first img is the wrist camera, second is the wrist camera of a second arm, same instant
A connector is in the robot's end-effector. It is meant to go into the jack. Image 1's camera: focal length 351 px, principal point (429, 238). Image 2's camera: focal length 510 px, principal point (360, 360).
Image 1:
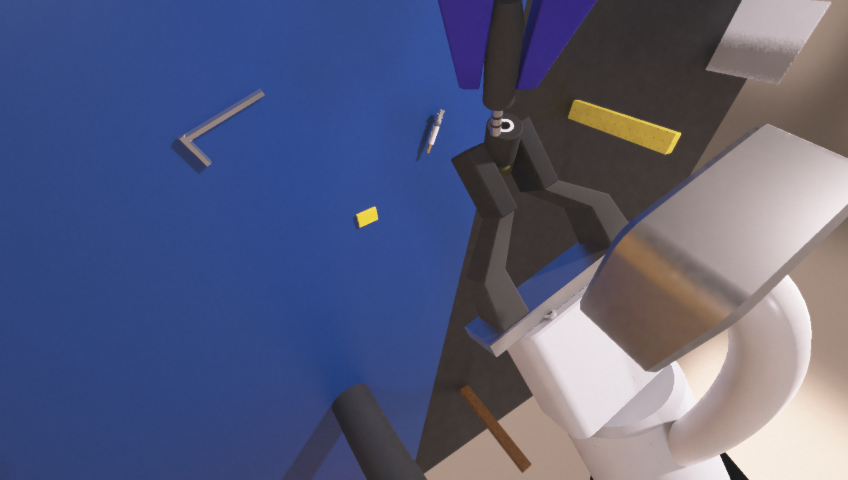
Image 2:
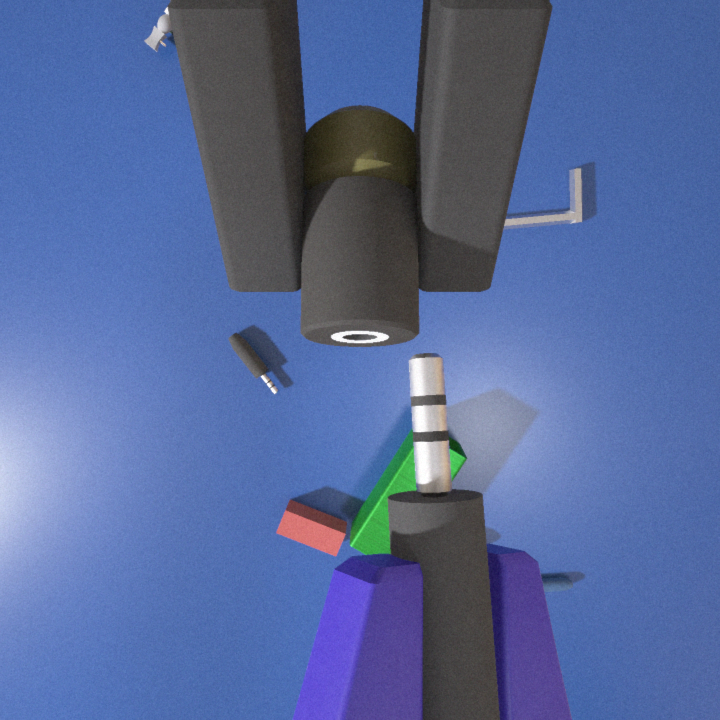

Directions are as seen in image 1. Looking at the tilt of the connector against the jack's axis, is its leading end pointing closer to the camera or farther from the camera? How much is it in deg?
1° farther
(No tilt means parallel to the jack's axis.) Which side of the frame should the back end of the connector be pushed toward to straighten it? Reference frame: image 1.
Right
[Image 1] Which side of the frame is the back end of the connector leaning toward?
Left
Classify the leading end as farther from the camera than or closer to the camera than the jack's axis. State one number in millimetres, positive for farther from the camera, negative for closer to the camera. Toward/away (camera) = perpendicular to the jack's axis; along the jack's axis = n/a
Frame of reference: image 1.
-7
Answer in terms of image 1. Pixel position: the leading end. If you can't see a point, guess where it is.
(495, 133)
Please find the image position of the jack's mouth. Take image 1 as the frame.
(504, 125)
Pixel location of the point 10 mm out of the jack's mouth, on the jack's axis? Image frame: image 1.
(509, 102)
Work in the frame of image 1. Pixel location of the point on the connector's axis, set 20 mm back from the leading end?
(499, 82)
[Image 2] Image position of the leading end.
(425, 354)
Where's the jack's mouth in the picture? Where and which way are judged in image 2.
(359, 337)
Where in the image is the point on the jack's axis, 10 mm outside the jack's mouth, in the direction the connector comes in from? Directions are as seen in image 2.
(359, 431)
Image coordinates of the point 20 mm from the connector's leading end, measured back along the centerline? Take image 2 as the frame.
(438, 558)
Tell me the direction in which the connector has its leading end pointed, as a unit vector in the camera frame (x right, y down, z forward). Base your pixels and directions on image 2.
[-0.05, -0.99, 0.12]
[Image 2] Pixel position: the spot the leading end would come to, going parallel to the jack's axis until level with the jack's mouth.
(425, 332)
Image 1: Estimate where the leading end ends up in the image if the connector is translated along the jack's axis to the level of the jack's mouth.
(494, 138)
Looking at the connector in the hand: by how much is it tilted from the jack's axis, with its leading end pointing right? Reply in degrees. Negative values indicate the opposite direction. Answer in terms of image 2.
-3
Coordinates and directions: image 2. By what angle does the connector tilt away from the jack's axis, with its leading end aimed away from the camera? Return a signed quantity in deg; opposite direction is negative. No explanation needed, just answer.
-2
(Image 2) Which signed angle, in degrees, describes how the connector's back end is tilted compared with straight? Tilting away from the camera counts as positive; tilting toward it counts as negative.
+2°
